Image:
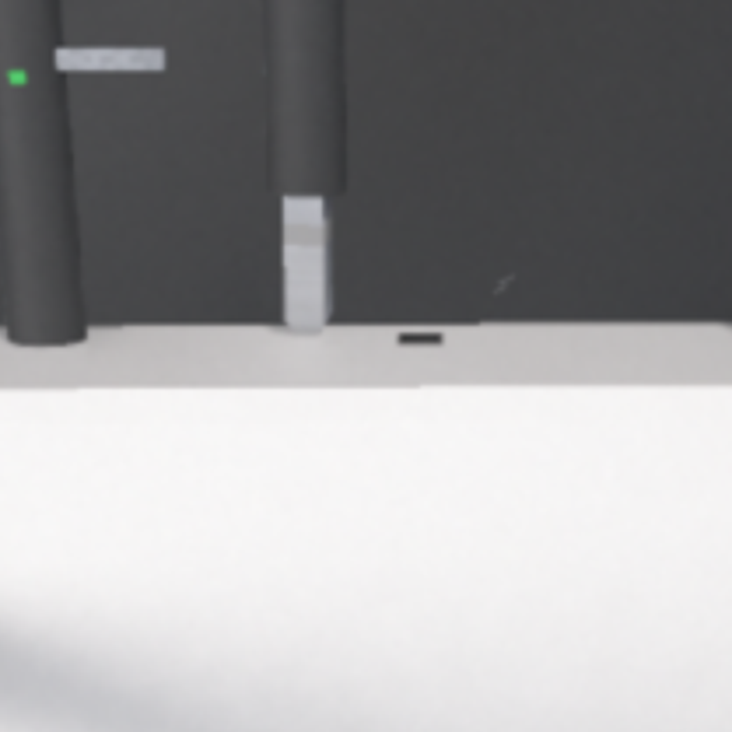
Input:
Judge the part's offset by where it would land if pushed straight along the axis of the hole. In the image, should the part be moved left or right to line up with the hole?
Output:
Right
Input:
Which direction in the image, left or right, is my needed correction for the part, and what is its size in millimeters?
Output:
Right, 10 mm
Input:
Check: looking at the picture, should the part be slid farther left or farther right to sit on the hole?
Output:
Farther right
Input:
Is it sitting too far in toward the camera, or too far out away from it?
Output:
Too far out away from it
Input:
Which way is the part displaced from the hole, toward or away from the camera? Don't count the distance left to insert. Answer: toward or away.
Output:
away
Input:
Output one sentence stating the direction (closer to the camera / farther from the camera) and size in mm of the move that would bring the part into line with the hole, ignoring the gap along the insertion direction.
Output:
Move it 2 mm closer to the camera.
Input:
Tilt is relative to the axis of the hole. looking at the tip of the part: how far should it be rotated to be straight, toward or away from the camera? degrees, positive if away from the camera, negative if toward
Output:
-5°
